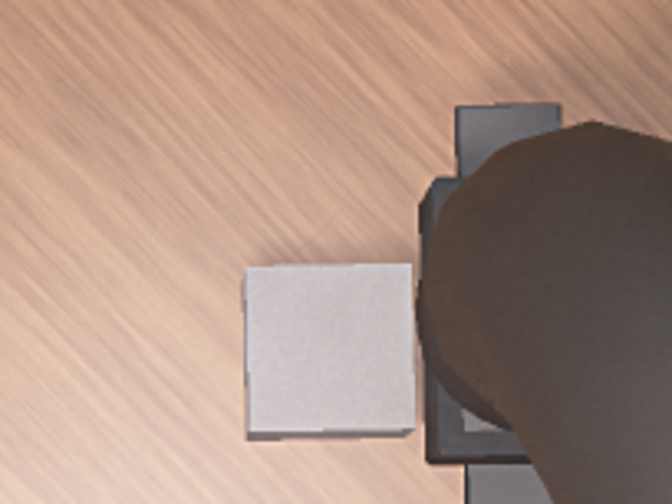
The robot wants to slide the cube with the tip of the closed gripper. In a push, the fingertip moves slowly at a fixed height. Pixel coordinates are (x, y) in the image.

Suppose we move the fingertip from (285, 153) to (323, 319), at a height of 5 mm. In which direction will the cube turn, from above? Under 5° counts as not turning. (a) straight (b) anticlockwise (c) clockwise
a
